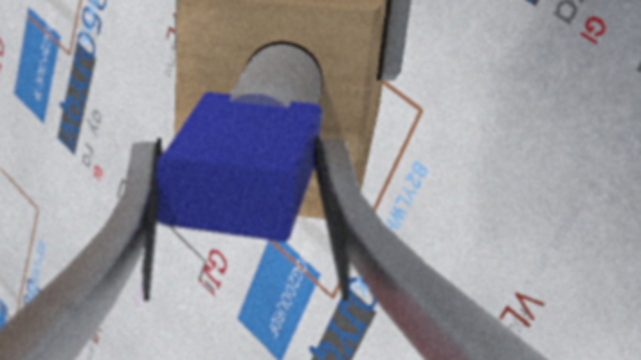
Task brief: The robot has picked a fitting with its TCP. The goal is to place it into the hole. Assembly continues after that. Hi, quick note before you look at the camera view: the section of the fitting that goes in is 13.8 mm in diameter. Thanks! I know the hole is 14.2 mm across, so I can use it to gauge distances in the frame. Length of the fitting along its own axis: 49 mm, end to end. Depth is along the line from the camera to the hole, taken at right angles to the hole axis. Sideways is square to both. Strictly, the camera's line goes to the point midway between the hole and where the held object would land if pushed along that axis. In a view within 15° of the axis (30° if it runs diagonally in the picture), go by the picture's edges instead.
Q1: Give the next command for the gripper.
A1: It's lined up and straight, so guide it straight in.
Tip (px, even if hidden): [282, 82]
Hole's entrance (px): [282, 80]
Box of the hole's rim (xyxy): [243, 40, 323, 118]
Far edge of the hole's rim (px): [266, 114]
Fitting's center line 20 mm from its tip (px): [262, 123]
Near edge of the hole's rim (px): [299, 44]
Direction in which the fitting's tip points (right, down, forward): [0.26, -0.48, 0.84]
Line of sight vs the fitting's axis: 21°
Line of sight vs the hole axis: 20°
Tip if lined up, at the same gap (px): [281, 82]
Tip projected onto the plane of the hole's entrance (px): [283, 80]
